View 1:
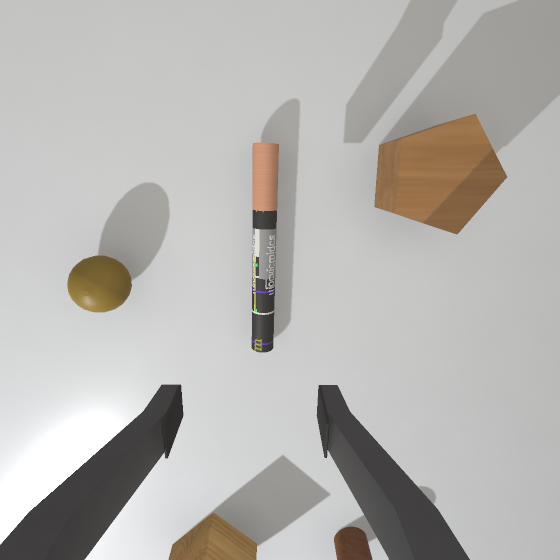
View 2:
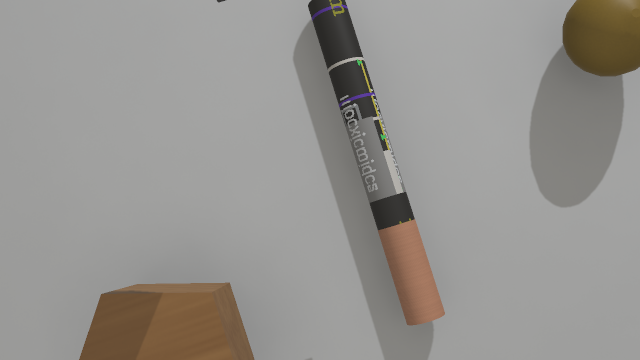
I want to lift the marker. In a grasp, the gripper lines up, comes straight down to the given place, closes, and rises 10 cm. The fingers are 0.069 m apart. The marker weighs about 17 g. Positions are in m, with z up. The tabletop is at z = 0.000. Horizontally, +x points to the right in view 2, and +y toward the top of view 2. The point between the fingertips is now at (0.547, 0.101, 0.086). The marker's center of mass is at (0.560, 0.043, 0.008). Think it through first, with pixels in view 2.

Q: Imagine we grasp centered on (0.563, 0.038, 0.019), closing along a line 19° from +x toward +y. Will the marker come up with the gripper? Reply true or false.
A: Open fingertips: (301, 193) and (465, 137)
Their height above the table: 0.019 m
Way in: clear.
Between the pads: nothing. They close 0.003 m short of it.
Answer: false
